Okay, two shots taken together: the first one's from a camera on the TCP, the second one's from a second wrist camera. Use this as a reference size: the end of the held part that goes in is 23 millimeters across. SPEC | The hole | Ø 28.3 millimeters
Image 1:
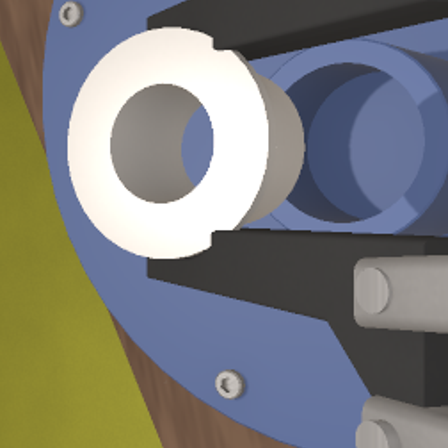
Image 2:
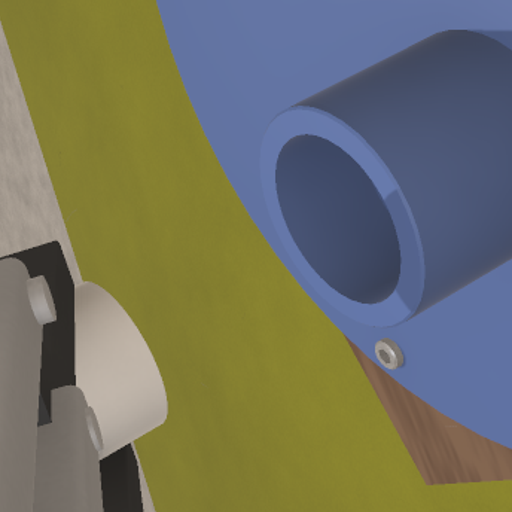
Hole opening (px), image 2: (334, 220)
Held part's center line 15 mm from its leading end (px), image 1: (176, 144)
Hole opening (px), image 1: (340, 143)
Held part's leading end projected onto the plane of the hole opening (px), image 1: (340, 155)
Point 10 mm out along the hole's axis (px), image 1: (316, 140)
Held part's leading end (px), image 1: (229, 147)
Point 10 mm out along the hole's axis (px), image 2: (282, 249)
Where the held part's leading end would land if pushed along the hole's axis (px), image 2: (338, 233)
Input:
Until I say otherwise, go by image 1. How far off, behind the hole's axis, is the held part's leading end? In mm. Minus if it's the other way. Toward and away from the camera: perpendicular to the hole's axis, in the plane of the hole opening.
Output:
0
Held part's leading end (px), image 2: (120, 354)
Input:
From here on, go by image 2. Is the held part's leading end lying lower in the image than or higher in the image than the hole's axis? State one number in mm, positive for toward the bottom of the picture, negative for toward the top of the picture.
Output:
2
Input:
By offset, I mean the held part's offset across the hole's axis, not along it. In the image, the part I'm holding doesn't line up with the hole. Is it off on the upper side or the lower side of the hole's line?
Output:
lower
